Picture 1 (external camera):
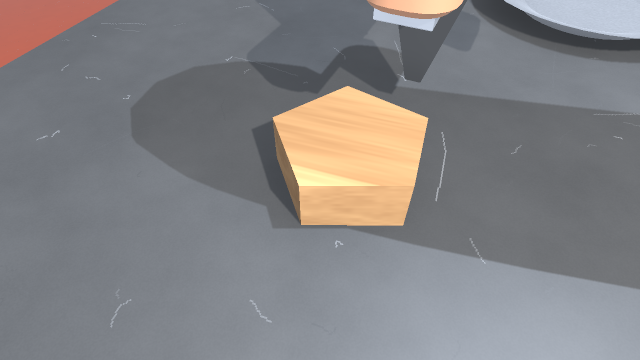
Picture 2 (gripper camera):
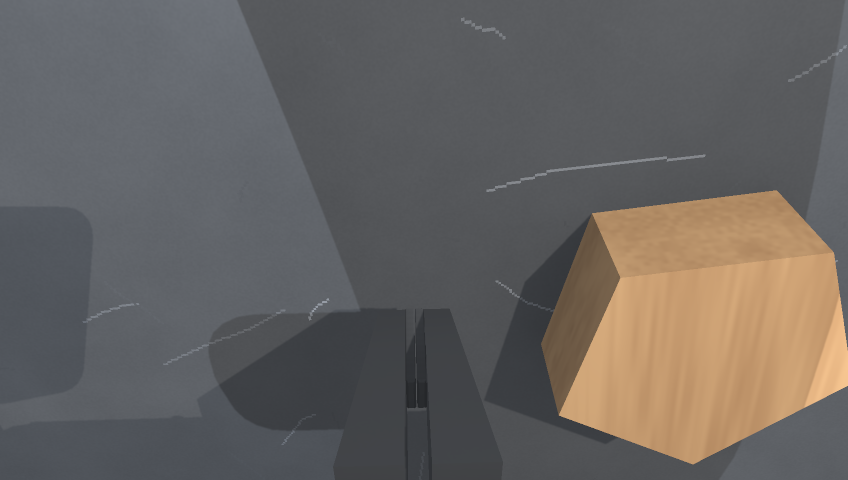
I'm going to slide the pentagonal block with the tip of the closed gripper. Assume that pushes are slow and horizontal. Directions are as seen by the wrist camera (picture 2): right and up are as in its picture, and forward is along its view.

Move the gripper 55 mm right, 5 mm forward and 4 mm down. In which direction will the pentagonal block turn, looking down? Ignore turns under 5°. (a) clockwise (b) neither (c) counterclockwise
b

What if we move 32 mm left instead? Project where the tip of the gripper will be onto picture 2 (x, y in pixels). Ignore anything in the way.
(281, 321)

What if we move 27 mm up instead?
(414, 209)

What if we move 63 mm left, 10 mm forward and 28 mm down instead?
(173, 424)

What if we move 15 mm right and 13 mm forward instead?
(470, 315)
